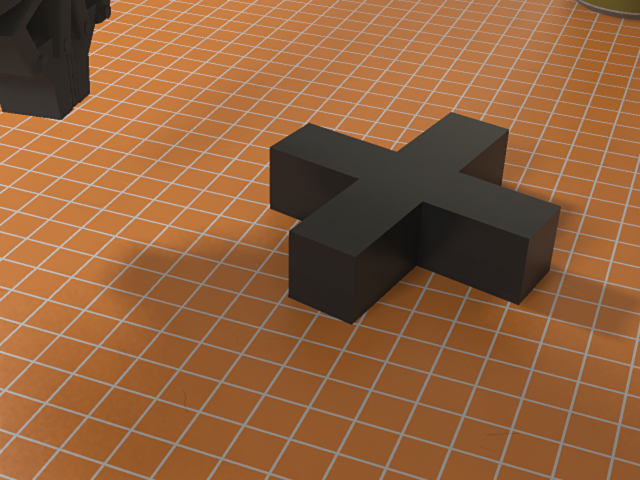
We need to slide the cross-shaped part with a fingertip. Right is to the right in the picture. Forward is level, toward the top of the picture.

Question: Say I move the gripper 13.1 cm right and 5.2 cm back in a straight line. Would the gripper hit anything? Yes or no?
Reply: No
